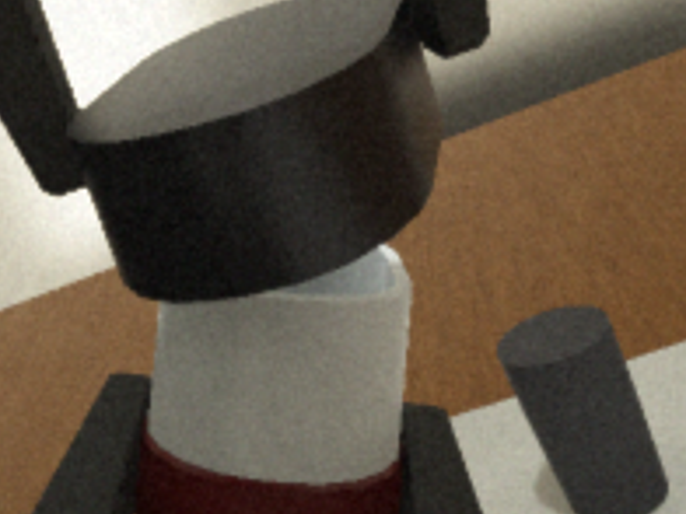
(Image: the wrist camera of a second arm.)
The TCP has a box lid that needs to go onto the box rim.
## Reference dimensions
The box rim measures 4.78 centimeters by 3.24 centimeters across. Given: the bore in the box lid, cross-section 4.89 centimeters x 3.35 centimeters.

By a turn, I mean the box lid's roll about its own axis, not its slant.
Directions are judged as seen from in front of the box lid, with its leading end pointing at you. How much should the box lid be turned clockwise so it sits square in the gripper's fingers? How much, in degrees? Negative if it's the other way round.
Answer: 23
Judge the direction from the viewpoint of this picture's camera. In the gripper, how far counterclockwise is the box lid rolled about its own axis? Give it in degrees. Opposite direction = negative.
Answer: -23
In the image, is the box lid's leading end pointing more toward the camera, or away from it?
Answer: away
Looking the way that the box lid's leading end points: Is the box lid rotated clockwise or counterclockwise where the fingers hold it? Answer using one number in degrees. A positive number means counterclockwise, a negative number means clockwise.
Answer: -23
